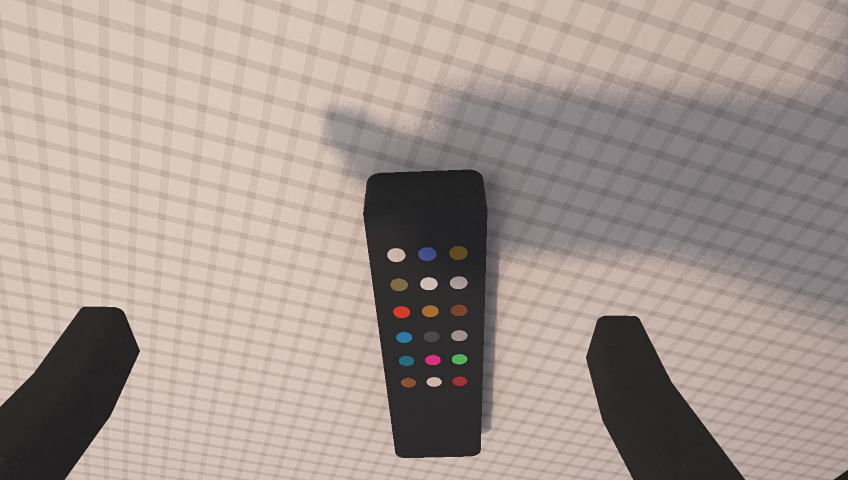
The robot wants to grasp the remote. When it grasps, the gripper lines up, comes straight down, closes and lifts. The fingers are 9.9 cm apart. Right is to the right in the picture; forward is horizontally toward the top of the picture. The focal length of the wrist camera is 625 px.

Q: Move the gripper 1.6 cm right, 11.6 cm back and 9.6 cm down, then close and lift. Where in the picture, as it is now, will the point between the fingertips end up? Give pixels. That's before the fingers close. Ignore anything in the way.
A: (430, 343)

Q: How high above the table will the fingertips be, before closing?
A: 1.3 cm

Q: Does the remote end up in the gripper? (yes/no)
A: yes
